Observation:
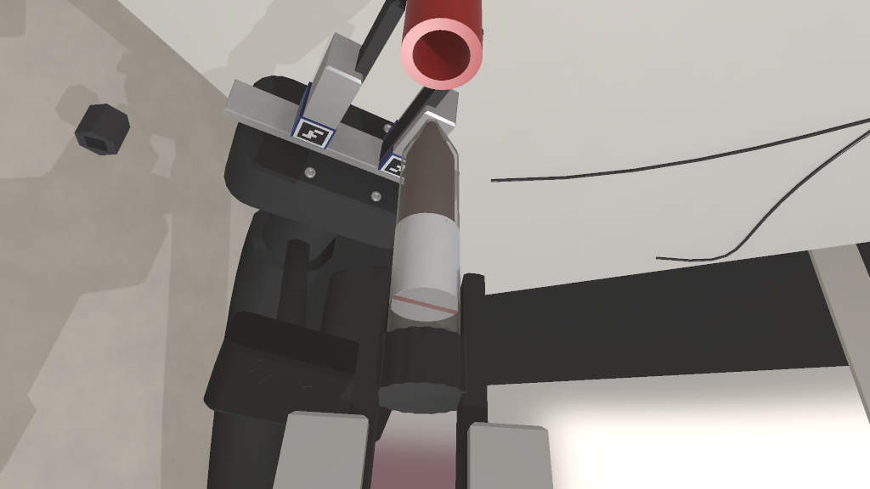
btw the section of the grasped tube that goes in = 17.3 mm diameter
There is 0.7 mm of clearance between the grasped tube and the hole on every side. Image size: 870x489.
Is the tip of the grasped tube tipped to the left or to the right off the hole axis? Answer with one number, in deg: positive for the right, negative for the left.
-1.1

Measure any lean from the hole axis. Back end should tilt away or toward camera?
away

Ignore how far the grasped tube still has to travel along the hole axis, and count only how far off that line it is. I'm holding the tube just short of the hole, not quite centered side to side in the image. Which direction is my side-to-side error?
Leftward.

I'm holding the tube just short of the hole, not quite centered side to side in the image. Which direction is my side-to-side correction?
Rightward.

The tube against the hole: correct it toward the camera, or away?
toward the camera

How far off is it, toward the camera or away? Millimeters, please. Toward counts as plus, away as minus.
-12 mm

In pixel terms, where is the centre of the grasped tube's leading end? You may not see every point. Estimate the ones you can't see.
[431, 123]

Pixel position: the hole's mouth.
[441, 56]

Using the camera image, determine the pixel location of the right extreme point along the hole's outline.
[470, 58]

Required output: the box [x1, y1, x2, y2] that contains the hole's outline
[412, 30, 470, 80]

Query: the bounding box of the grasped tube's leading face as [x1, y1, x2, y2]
[424, 118, 438, 129]

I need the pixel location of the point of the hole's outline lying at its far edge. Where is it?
[439, 80]

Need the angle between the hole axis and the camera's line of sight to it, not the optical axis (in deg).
35.6°

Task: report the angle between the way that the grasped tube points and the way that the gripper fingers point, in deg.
1.2°

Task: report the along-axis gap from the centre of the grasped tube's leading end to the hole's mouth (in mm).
19 mm

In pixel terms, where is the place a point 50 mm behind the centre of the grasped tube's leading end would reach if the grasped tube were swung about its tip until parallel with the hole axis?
[422, 255]

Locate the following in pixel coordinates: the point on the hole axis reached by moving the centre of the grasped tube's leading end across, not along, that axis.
[439, 95]

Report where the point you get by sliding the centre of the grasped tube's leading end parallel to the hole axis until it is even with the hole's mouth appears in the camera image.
[434, 85]

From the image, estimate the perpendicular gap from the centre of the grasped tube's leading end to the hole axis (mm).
12 mm
